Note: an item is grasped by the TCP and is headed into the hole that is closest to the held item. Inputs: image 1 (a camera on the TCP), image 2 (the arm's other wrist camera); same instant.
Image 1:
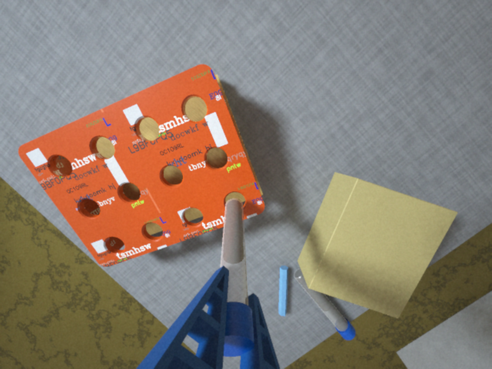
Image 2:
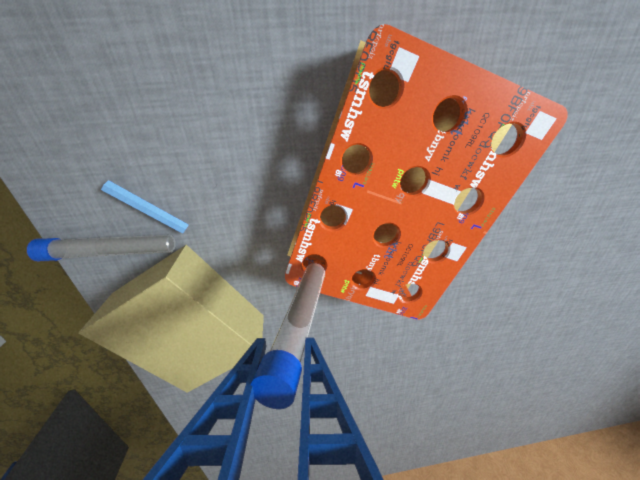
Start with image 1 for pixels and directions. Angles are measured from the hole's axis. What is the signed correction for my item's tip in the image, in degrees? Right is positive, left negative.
3°

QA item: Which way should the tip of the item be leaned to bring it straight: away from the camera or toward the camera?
The tip should be leaned 11° away from the camera.
